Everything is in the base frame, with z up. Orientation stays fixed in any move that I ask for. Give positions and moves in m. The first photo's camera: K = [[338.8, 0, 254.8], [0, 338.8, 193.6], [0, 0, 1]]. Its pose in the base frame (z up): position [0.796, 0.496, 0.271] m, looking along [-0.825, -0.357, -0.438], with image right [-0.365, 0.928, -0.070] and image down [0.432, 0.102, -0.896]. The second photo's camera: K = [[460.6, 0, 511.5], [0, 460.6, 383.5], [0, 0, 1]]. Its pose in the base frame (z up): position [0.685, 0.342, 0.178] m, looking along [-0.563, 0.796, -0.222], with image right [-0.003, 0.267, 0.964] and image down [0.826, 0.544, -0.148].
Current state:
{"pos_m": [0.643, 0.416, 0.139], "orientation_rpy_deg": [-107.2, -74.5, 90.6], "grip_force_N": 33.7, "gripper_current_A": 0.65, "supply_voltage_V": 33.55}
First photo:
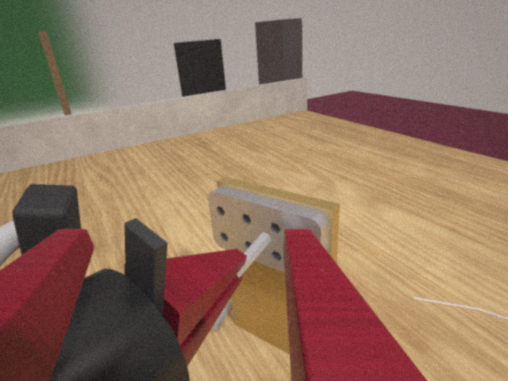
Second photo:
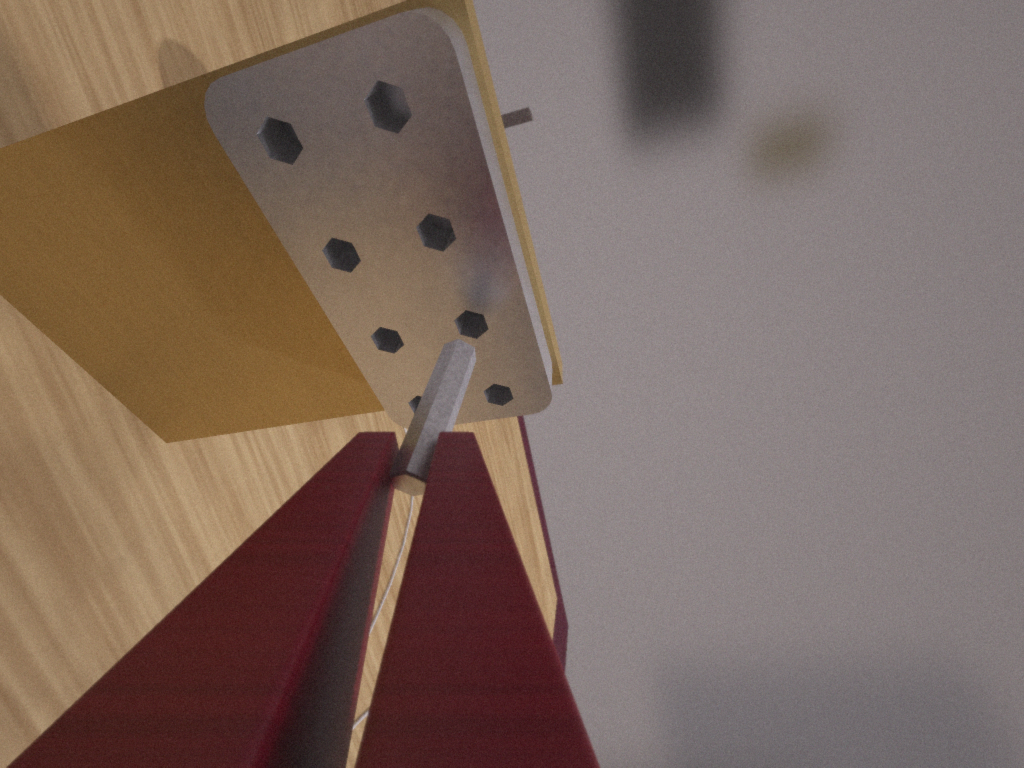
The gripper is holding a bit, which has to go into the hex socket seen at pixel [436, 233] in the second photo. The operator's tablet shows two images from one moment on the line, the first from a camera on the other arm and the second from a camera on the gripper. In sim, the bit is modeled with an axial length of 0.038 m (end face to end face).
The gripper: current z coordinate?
0.139
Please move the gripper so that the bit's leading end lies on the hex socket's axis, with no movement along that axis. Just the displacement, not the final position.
[-0.006, -0.025, 0.001]
